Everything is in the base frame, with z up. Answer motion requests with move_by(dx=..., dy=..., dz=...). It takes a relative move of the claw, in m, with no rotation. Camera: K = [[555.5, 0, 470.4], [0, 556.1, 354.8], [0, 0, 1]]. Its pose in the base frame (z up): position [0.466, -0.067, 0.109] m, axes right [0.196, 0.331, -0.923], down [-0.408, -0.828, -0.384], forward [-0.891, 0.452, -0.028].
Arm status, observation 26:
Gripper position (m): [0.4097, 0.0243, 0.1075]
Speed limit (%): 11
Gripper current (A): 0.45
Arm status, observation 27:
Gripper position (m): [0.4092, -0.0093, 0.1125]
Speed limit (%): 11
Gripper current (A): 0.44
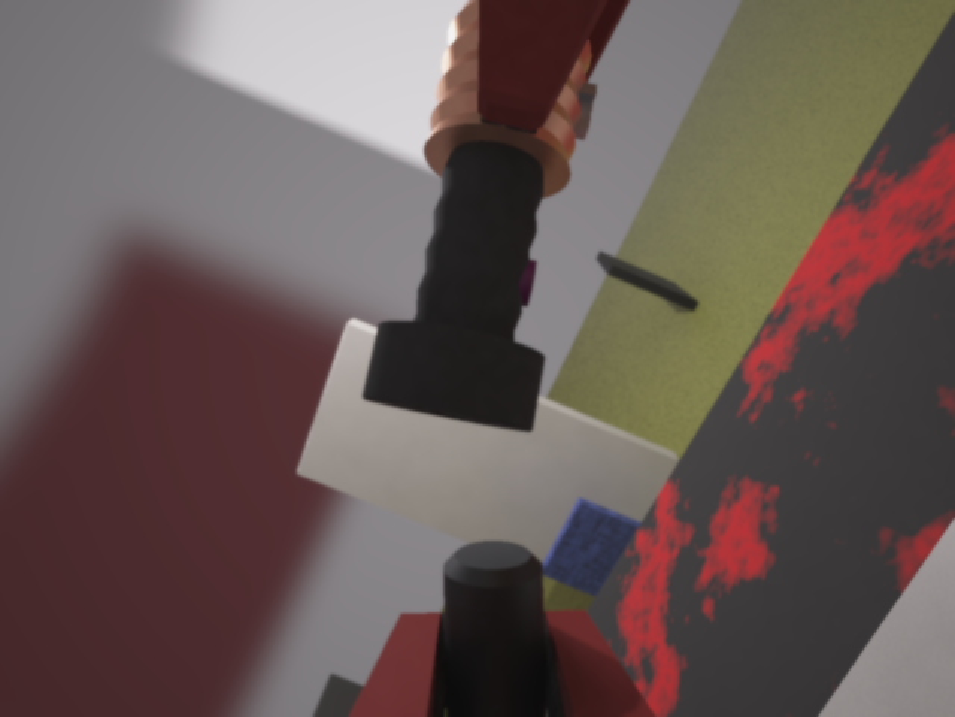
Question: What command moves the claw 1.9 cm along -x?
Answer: move_by(dx=-0.0190, dy=0.0000, dz=0.0000)
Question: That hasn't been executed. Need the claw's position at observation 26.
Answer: [0.4097, 0.0243, 0.1075]
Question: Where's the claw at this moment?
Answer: [0.4092, -0.0093, 0.1125]
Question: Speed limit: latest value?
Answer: 11%
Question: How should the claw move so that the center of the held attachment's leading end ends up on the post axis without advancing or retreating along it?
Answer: move_by(dx=0.0061, dy=-0.0008, dz=-0.0047)
